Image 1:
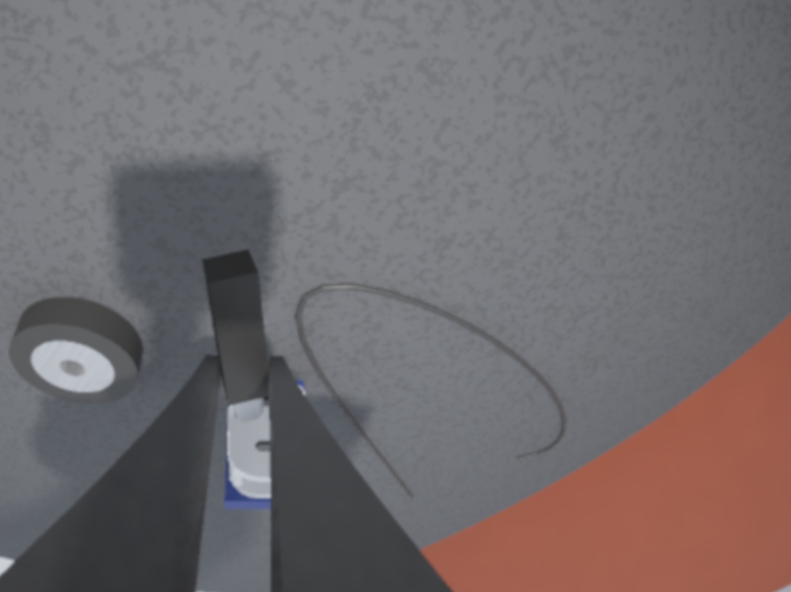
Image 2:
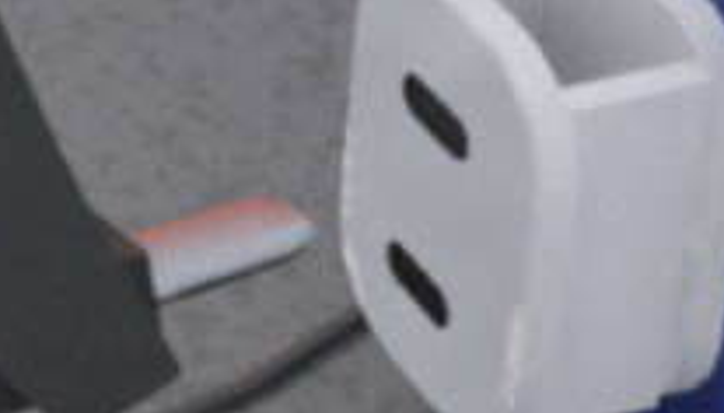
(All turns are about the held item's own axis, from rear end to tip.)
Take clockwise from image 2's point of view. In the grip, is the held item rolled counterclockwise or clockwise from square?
Counterclockwise

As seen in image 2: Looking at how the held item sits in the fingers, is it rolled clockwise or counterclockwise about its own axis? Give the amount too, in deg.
Counterclockwise, 15 degrees

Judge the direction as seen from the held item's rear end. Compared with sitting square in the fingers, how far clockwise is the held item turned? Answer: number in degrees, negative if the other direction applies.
-15

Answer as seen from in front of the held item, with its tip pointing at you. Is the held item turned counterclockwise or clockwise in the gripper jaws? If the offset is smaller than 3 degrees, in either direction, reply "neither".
Clockwise
